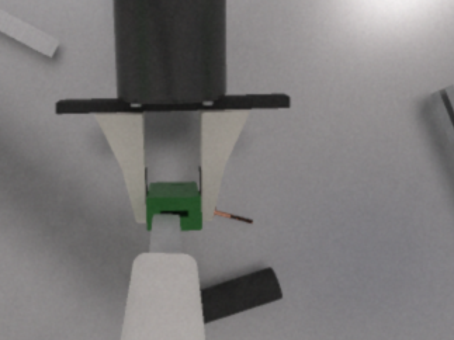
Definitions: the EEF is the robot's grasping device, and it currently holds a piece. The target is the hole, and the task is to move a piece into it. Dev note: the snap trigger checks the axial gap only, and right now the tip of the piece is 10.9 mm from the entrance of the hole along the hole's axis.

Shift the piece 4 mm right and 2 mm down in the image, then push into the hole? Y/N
No. Swing the piece's tail end 6.3° up in the image, pivoting on its tip. Turn it 2.6° counterclockwise, as seen from its tail end. Then make that move, and guide it straight in.
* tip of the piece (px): (166, 215)
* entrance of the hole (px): (174, 214)
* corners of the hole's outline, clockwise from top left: (159, 211), (188, 210), (188, 217), (160, 217)
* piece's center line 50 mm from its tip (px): (165, 254)
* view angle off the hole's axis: 11.3°
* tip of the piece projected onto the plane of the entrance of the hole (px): (166, 211)
